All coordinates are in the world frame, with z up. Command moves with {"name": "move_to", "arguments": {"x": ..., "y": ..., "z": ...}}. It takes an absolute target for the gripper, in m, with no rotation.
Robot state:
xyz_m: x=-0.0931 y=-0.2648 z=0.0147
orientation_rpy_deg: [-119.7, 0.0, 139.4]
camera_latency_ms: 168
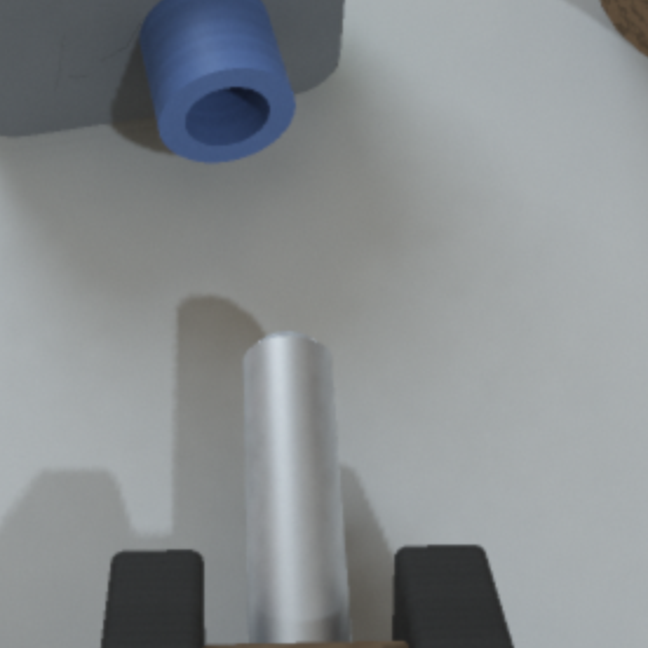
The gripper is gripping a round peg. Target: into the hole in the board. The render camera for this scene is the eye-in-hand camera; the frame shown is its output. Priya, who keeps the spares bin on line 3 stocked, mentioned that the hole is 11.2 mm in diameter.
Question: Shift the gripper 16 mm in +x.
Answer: {"name": "move_to", "arguments": {"x": -0.0771, "y": -0.2648, "z": 0.0147}}
